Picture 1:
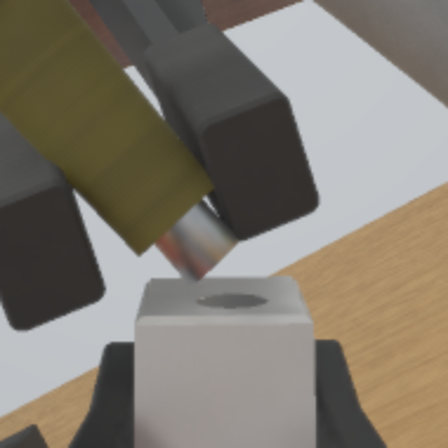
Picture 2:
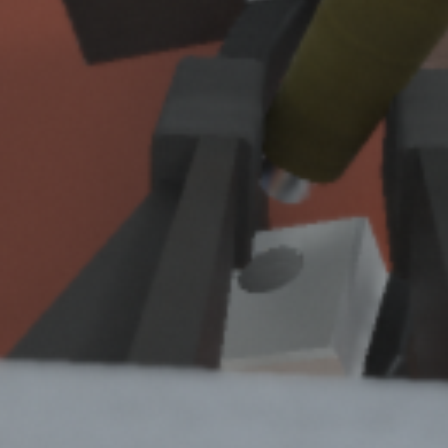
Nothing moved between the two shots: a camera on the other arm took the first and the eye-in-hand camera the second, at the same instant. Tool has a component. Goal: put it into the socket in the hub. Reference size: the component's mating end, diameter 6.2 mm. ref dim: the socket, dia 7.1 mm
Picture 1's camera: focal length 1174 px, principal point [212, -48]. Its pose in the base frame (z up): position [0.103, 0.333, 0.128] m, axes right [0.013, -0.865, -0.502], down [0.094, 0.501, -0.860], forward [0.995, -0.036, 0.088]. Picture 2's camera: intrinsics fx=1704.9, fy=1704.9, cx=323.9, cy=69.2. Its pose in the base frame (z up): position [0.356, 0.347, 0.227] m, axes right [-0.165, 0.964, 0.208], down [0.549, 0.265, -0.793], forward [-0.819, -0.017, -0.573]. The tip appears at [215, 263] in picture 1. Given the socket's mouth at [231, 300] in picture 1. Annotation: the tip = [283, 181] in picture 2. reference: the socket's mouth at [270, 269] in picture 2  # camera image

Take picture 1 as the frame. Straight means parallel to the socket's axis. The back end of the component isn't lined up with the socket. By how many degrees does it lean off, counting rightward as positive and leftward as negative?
-42°

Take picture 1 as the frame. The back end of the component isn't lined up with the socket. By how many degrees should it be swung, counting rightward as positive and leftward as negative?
+42°
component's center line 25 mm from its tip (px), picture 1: [42, 66]
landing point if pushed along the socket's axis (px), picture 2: [297, 218]
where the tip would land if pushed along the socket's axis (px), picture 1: [216, 318]
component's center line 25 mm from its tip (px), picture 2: [381, 17]
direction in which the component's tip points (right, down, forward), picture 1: [0.67, 0.73, -0.15]
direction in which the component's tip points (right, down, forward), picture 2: [-0.40, 0.68, 0.62]

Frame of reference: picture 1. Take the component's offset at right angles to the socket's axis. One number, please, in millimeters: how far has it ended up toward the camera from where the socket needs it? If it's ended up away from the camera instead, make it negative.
+8.2 mm

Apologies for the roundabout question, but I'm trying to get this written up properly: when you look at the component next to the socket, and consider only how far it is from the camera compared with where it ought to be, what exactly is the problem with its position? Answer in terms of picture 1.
It's too close to the camera
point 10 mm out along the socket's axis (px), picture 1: [230, 199]

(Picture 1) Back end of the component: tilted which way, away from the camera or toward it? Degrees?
Away from the camera, 6°
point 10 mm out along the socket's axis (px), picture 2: [239, 193]
